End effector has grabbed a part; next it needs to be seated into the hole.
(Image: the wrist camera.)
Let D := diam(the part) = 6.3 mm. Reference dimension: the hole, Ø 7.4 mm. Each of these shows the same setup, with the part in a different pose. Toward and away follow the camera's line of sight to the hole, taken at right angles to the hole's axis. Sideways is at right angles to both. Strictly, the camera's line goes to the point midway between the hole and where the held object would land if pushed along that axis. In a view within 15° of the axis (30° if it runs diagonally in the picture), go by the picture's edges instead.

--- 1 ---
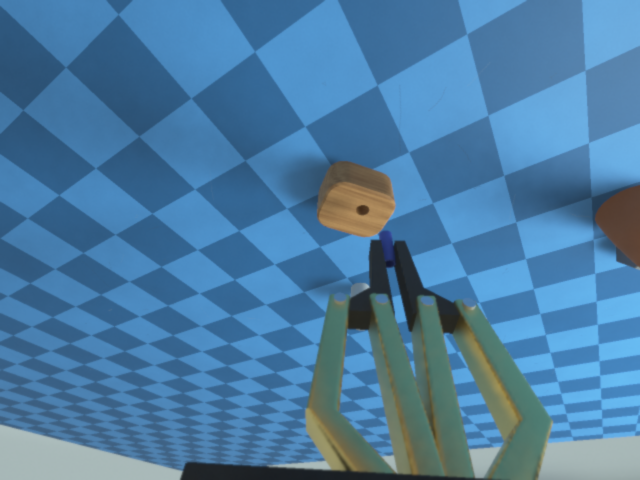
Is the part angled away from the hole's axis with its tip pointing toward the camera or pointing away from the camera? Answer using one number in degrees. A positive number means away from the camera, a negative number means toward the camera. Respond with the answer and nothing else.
0
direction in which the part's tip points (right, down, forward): [0.05, -0.71, 0.70]
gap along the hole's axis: 18.9 mm

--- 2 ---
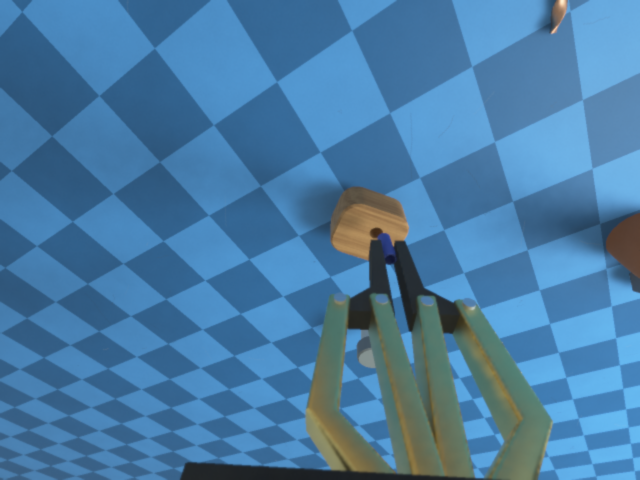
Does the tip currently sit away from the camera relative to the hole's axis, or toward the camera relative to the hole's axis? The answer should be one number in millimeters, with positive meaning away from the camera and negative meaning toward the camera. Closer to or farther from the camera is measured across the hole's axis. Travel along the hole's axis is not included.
-4.8
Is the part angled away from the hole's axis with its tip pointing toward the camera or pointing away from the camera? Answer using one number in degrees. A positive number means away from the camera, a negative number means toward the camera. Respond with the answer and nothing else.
5
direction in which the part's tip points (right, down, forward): [0.02, -0.50, 0.86]
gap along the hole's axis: 12.3 mm

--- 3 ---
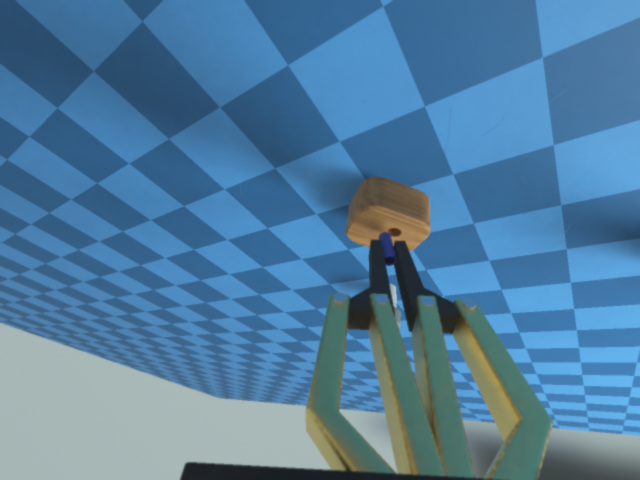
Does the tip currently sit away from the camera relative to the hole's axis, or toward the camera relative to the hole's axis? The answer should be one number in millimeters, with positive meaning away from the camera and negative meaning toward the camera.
-0.9
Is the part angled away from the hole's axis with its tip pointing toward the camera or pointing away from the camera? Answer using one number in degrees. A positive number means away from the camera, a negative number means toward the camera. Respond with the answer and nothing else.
20
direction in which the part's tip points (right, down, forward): [0.04, -0.57, 0.82]
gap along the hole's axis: 4.1 mm

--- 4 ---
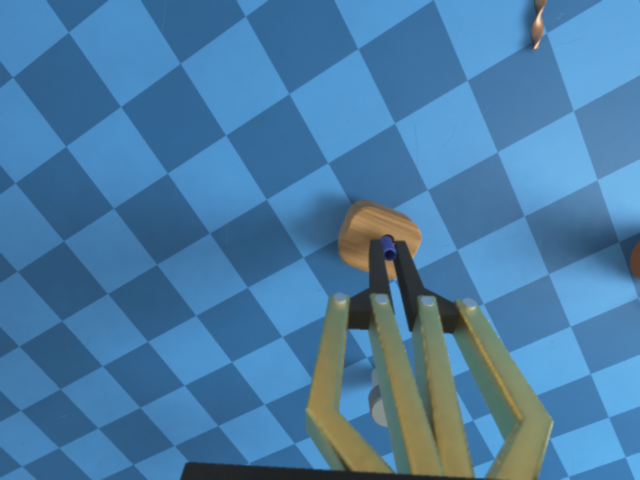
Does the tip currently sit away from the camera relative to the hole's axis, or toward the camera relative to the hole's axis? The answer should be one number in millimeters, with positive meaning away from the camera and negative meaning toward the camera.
-0.7
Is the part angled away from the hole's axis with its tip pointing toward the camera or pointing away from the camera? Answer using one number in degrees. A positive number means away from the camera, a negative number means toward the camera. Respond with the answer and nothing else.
2
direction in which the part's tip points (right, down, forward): [0.09, -0.29, 0.95]
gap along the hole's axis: 1.8 mm

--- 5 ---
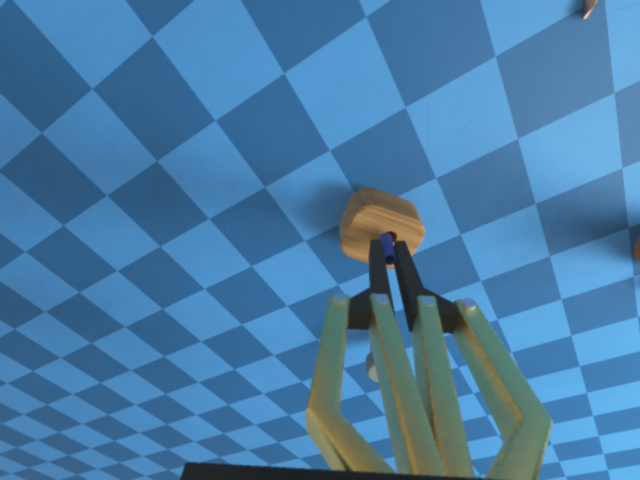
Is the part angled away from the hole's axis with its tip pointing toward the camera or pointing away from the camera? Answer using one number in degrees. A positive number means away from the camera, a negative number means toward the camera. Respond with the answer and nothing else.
4
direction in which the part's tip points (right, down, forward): [0.07, -0.52, 0.85]
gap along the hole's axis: 0.4 mm

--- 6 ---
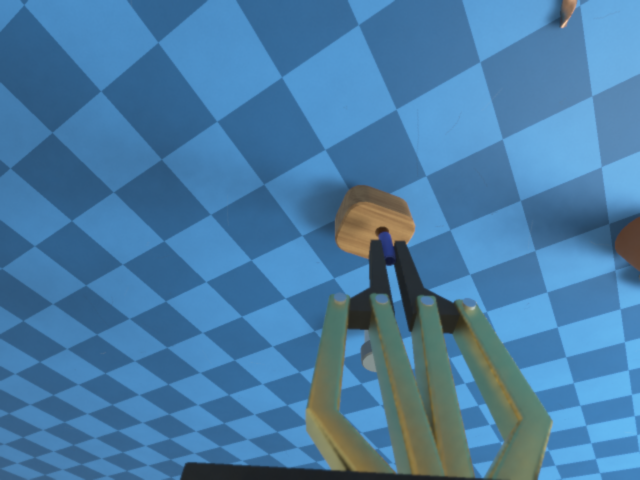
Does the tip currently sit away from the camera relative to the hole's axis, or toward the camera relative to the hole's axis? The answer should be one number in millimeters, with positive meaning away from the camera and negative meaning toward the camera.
-3.3
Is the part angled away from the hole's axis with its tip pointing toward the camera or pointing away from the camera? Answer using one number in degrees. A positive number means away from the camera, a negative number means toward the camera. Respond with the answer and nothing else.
0
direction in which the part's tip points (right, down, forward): [0.04, -0.57, 0.82]
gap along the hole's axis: 9.8 mm

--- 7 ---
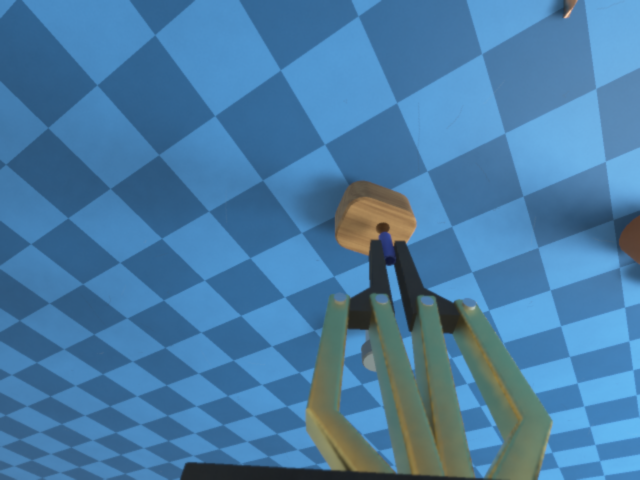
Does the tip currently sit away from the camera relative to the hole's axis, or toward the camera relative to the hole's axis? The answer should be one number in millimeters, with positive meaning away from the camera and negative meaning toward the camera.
0.0
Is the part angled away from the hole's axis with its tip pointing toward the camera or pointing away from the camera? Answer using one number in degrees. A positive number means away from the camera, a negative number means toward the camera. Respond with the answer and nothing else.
0
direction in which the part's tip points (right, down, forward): [0.04, -0.57, 0.82]
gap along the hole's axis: 8.5 mm

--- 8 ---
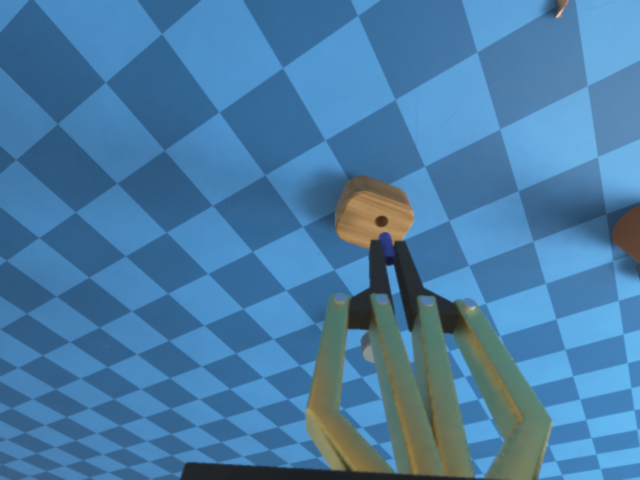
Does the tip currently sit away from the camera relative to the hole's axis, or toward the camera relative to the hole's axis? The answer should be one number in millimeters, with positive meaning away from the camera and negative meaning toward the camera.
0.1
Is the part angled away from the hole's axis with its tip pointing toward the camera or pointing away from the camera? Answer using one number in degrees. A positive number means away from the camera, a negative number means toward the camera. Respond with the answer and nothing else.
0
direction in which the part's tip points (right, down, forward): [0.05, -0.57, 0.82]
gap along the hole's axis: 15.2 mm
